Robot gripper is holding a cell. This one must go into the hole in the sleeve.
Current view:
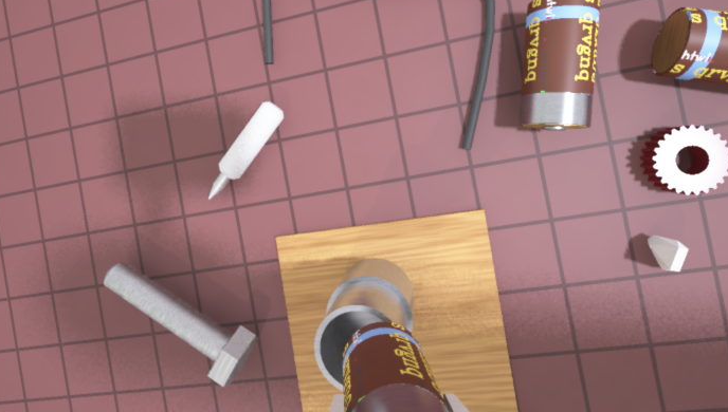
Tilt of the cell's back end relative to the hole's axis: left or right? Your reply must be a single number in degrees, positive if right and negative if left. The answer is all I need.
+11

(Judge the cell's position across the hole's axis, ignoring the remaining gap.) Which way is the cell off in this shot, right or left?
It's off to the right.

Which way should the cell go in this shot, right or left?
It should go left.

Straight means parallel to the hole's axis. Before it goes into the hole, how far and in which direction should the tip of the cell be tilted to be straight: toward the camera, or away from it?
3° toward the camera

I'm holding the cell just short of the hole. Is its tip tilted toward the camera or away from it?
Away from the camera.
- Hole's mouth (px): (358, 350)
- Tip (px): (383, 361)
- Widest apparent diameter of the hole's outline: 83 px
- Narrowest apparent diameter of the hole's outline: 75 px
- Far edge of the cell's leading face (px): (373, 400)
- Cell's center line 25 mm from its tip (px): (393, 407)
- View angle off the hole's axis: 26°
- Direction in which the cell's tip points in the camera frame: [0.00, -0.01, 1.00]
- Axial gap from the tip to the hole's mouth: 4.1 mm
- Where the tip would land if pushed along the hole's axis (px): (384, 355)
